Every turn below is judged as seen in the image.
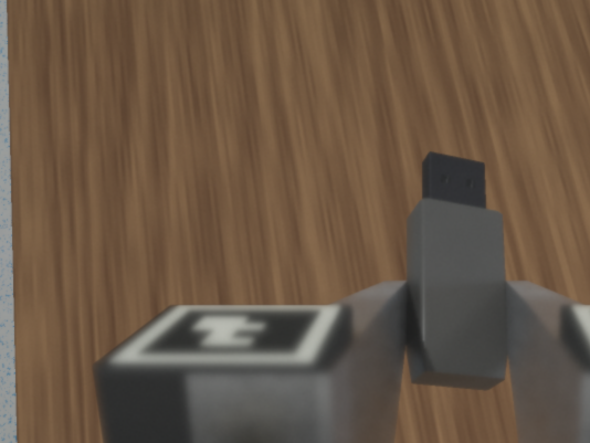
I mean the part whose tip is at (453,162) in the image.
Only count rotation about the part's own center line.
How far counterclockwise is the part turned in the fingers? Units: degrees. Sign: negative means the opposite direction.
-22
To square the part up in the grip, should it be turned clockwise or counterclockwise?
Counterclockwise
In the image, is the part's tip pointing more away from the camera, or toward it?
Away
